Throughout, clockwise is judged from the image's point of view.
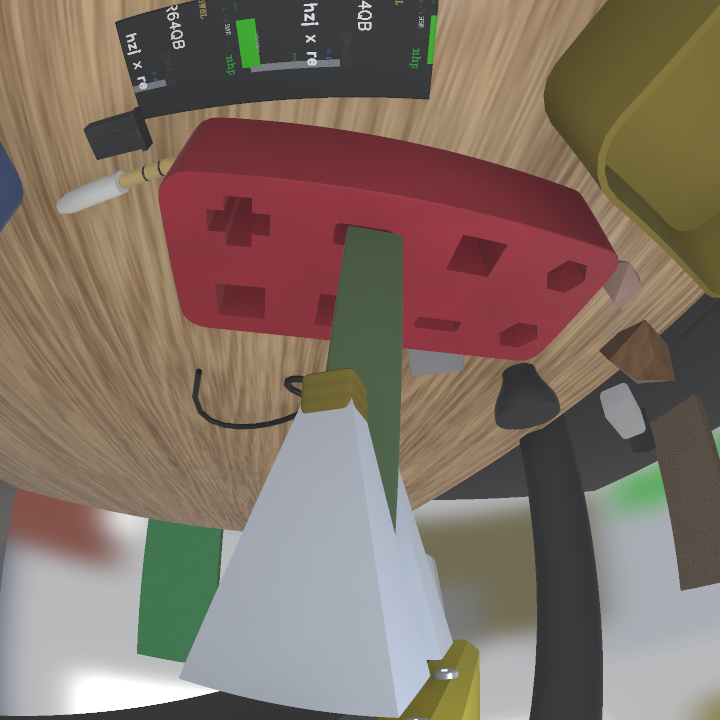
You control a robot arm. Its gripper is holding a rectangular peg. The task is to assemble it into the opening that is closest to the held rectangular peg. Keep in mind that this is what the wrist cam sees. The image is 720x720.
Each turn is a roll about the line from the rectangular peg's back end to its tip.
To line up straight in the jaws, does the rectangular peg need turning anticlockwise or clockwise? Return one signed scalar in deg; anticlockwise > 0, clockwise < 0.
26.9
